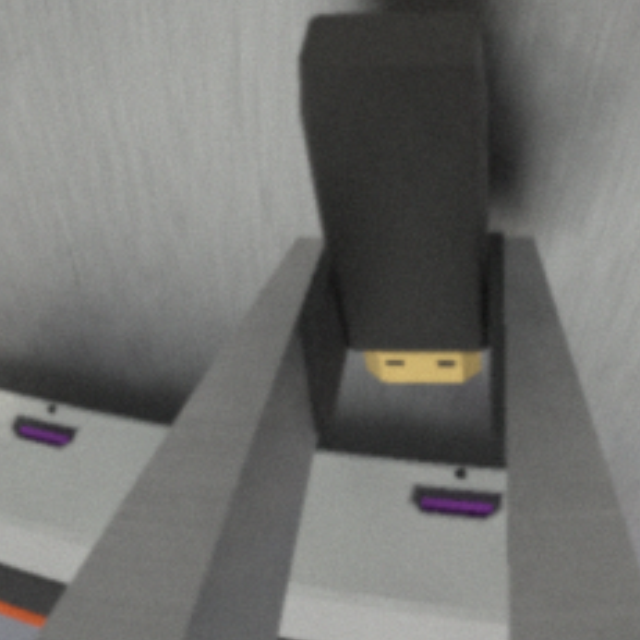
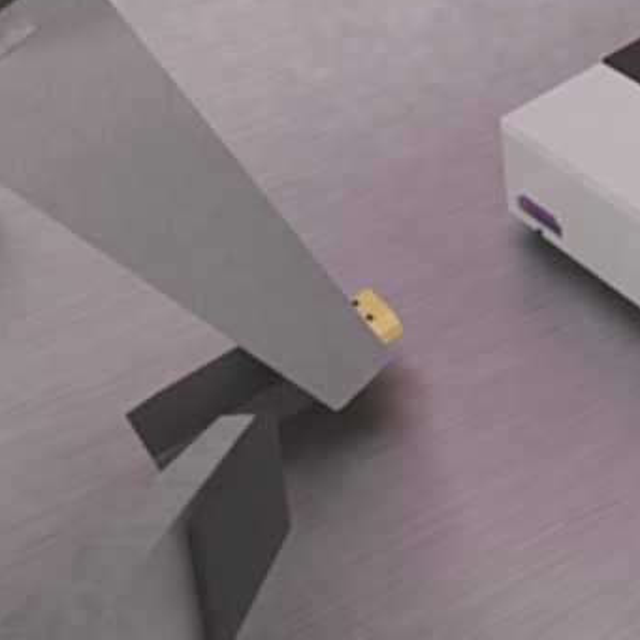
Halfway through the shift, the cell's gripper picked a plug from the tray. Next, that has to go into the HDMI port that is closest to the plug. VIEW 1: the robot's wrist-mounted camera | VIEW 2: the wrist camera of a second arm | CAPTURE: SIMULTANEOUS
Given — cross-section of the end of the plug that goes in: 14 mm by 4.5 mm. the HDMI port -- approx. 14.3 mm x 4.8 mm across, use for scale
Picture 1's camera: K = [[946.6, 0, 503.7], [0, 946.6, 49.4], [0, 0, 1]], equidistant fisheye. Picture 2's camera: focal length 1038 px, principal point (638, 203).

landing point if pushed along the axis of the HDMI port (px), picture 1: (464, 503)
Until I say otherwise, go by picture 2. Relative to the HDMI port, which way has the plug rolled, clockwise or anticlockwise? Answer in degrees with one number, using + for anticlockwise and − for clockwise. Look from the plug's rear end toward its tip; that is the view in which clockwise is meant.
8
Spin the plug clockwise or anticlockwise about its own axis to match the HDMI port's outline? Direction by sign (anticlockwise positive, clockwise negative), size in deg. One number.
-8
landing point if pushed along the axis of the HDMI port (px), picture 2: (535, 211)
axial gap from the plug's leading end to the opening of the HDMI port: 41 mm
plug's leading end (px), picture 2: (384, 307)
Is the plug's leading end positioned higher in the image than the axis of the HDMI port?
yes
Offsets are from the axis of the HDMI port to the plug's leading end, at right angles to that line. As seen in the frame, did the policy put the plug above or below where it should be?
Above
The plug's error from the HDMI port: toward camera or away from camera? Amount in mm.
Away from camera, 1 mm.
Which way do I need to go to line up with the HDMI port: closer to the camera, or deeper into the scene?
Closer to the camera.
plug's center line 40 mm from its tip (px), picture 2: (197, 420)
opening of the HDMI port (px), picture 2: (539, 214)
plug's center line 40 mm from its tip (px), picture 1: (397, 121)
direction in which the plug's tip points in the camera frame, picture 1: [0.01, 0.82, 0.58]
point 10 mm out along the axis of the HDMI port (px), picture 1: (447, 475)
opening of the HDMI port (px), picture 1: (455, 502)
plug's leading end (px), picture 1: (423, 368)
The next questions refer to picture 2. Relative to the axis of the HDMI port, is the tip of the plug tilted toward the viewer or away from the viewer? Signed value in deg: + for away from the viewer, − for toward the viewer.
-5
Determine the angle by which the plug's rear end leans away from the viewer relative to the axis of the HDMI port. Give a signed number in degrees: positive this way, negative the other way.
5
